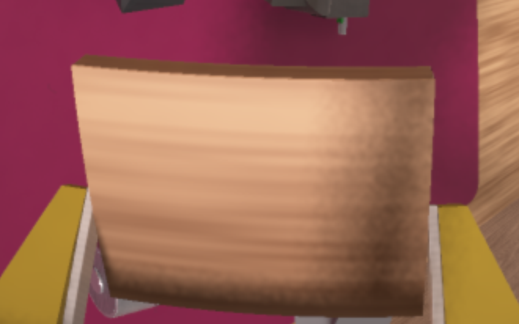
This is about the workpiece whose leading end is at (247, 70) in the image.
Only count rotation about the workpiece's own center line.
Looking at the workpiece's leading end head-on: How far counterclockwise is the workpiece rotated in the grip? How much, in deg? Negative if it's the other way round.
0
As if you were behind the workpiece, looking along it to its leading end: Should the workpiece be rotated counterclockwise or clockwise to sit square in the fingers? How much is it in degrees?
0°
